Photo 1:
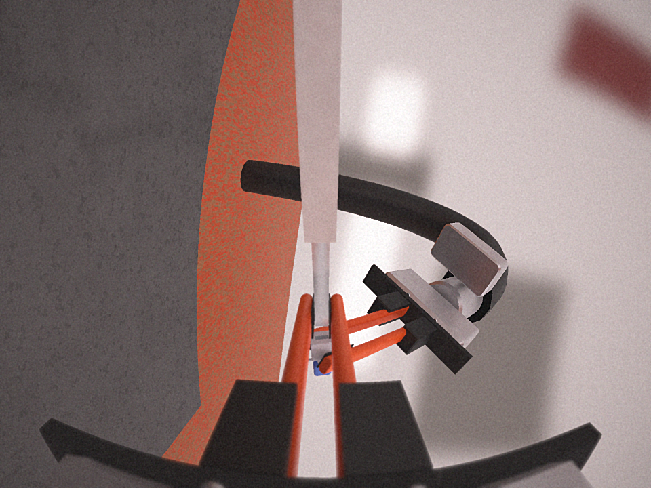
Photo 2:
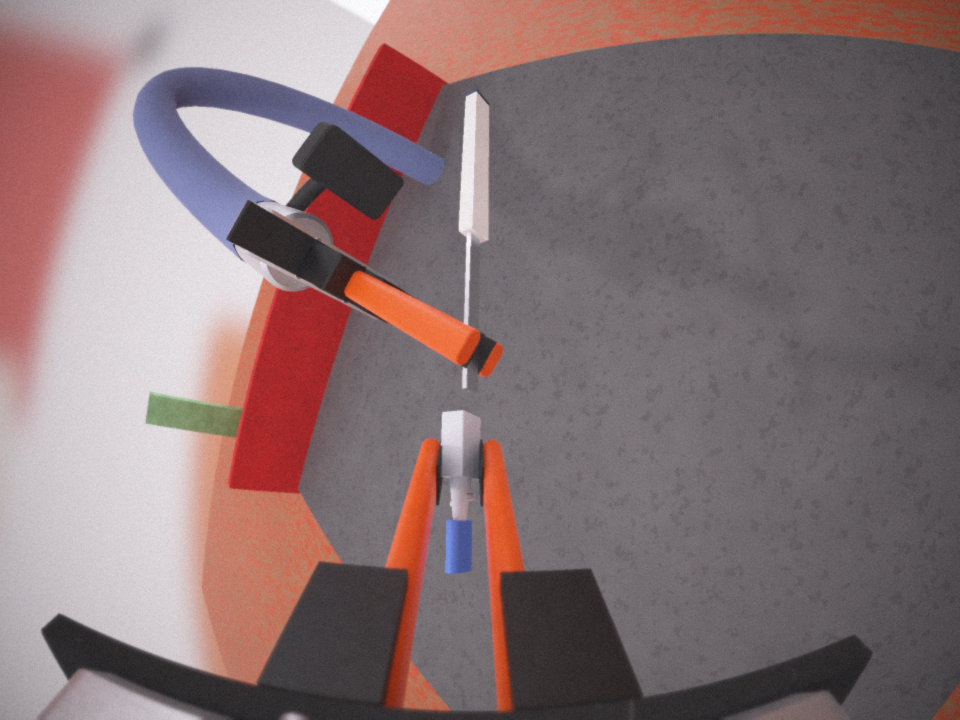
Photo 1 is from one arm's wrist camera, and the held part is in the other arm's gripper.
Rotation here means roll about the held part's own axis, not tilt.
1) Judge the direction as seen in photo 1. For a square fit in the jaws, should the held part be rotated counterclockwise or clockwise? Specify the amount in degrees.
counterclockwise, 28°
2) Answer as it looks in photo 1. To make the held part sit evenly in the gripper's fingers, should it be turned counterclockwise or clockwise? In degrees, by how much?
counterclockwise, 28°
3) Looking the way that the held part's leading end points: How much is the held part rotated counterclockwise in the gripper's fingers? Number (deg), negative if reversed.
+28
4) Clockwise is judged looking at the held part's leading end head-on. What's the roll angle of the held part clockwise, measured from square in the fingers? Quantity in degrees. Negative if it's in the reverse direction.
+28
